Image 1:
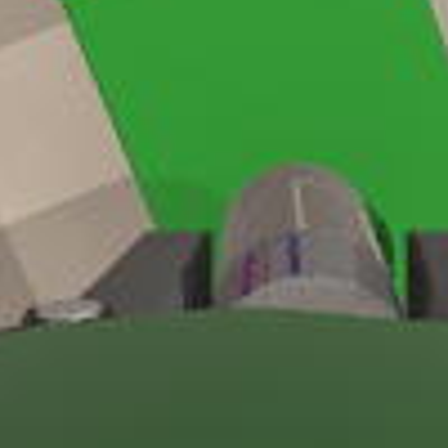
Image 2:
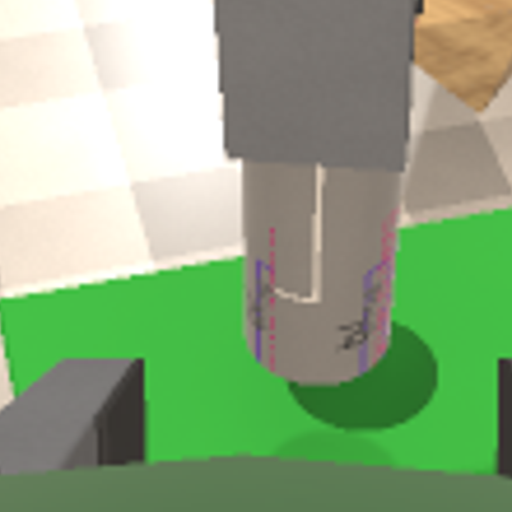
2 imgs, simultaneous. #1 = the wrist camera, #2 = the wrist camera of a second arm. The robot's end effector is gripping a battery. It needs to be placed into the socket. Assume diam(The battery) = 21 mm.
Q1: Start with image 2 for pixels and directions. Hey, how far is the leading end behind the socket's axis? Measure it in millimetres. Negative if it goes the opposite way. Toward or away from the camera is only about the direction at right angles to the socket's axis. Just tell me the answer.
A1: -3.0

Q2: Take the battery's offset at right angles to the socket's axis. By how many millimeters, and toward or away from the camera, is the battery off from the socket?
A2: 3.0 mm toward the camera.

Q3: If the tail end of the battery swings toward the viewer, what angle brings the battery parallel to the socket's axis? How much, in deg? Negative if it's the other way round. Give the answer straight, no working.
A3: +1
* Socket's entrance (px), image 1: [320, 261]
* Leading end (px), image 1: [297, 234]
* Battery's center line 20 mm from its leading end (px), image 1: [300, 265]
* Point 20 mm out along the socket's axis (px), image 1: [322, 291]
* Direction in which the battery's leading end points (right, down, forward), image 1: [-0.03, -0.26, 0.97]
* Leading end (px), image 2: [317, 332]
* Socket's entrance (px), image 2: [362, 371]
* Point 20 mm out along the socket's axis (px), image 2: [366, 279]
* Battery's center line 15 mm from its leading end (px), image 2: [319, 257]
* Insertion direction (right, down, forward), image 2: [-0.01, 0.61, 0.79]
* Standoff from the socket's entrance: 11.8 mm
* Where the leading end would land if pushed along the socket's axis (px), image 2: [316, 385]
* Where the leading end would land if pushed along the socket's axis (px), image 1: [297, 220]

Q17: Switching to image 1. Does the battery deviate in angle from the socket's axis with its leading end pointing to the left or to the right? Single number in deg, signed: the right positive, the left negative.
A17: -1
